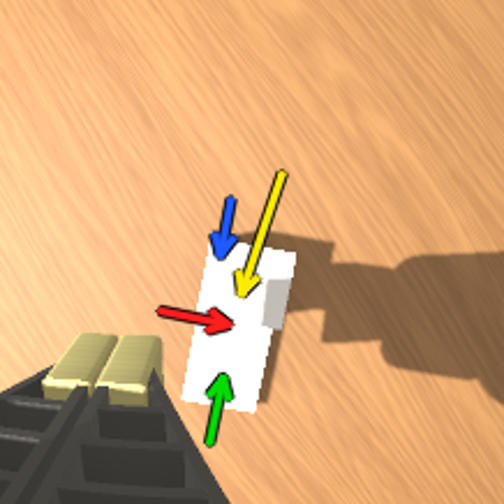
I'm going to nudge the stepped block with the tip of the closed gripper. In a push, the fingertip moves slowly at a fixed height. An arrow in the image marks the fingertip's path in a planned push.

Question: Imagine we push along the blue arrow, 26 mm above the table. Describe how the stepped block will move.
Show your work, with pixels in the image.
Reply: The push goes from (231, 199) to (220, 254).
In the image, it goes mostly down.
The center of mass is at (238, 306).
The push's line passes left of the center of mass.
Pushing down, left of the center of mass, turns it counterclockwise.
Answer: It slides, and turns counterclockwise by about 15° (seen from above).
